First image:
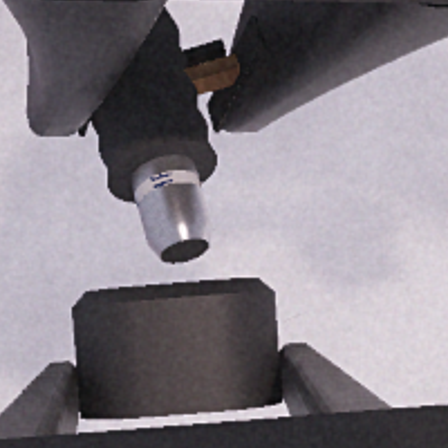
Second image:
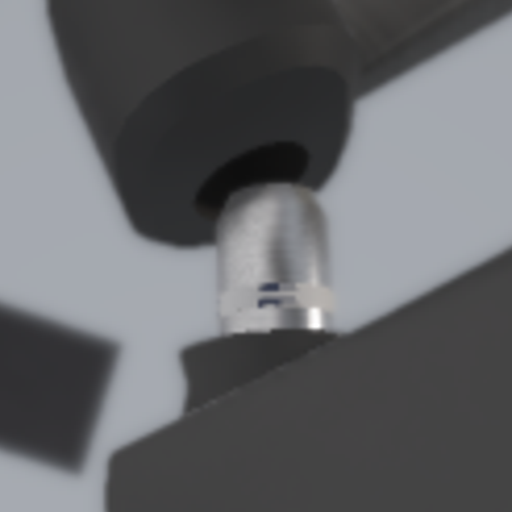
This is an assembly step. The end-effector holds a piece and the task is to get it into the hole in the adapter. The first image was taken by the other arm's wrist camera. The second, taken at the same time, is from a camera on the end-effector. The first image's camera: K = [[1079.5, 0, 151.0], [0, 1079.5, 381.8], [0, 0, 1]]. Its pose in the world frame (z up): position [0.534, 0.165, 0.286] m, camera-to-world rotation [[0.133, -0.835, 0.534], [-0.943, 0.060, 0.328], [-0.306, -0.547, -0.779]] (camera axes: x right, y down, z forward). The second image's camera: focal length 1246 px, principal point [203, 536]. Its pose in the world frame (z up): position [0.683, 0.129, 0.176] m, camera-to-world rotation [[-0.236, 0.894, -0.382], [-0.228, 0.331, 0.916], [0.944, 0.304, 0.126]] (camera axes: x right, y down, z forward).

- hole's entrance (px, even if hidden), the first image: [151, 286]
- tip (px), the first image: [184, 251]
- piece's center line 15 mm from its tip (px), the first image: [156, 152]
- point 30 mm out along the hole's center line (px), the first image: [132, 51]
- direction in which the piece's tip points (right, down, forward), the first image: [0.24, 0.92, -0.32]
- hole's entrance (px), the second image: [251, 182]
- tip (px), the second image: [271, 198]
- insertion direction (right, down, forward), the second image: [-0.39, -0.89, 0.23]
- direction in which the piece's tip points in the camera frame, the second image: [-0.03, -1.00, 0.05]
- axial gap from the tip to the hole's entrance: 4.2 mm
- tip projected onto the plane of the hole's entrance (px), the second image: [249, 152]
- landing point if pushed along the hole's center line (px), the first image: [187, 284]

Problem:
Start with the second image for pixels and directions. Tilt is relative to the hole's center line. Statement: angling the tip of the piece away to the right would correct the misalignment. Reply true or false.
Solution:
false

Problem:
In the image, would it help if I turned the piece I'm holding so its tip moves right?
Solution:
No

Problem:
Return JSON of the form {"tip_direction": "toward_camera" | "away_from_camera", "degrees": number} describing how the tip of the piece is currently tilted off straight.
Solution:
{"tip_direction": "toward_camera", "degrees": 5.9}

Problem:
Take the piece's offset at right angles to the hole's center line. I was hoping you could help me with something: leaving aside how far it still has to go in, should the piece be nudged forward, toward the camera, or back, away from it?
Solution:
back

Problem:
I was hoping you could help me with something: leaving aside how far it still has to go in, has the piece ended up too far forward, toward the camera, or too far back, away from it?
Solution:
forward
